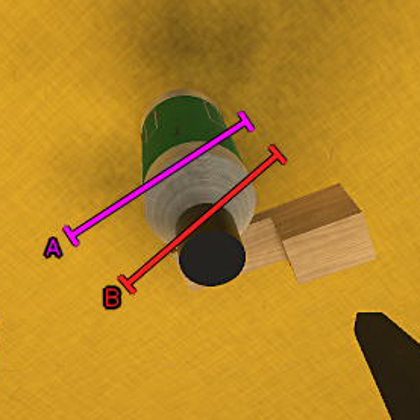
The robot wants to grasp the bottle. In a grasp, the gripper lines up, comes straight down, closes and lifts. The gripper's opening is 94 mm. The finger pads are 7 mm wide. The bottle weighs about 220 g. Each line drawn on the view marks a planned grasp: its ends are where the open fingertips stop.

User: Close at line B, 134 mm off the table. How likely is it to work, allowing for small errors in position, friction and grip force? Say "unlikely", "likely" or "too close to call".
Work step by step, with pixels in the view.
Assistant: Open fingertips: (126, 284) and (277, 154)
Way in: clear.
The fingers overlap it by 22 mm from their tips.
Width at the pads: 27 mm
Once gripped, the pads press on it head-on.
Weight: about 220 g
Center of mass: (190, 167), 6 mm horizontally from the middle of where it's gripped
The pads can hold that.
Answer: likely
